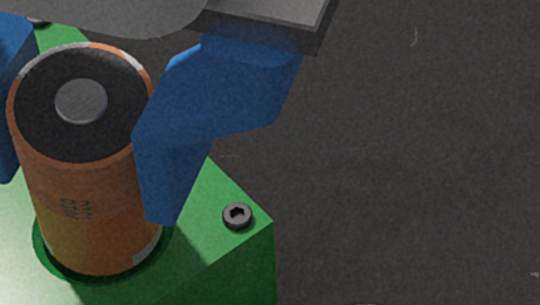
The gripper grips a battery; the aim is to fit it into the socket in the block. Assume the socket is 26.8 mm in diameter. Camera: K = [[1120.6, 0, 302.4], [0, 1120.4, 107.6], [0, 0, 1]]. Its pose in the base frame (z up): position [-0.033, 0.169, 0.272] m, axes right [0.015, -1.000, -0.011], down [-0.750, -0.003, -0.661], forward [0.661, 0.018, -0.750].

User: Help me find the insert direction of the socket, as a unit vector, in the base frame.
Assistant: [0.00, 0.00, -1.00]
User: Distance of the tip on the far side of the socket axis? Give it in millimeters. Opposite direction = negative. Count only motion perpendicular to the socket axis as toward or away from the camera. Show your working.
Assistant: Tip at (102, 218), socket at (103, 225)
Gap along the axis ≈ 2.8 mm
Pushed straight in, it lands at (104, 226)
Its miss has a component of 0.9 px to the near side
Scale that way ≈ 3.72 px/mm
Offset = 0.9 / 3.72 = 0.2 mm
Answer: -0.2
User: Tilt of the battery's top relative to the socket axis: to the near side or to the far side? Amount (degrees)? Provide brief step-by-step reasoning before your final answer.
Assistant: If it were straight, the battery would be seen about 37° from end-on
It's seen about 24° from end-on
Its top leans 37 - 24 = 13° to the near side, so its tip points to the far side
Answer: near side, 13 degrees
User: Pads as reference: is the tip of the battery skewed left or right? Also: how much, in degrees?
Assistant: left, 9 degrees
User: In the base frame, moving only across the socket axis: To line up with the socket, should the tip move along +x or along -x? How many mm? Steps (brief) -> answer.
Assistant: Move right ≈ -0.2 mm, along [0.32, -0.95, 0.00]
Move to the far side ≈ 0.2 mm, along [0.95, 0.32, 0.00]
x: -0.2 × 0.32 + 0.2 × 0.95 = 0.1 mm
Answer: +x, 0.1 mm
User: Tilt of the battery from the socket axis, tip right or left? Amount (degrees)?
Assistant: left, 1 degree
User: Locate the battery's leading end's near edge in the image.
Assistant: (116, 274)
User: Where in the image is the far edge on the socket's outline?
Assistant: (91, 179)
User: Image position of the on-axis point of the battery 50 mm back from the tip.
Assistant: (81, 103)
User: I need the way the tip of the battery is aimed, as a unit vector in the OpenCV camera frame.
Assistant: [-0.08, 0.49, 0.87]
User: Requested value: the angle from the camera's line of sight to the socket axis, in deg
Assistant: 37 degrees
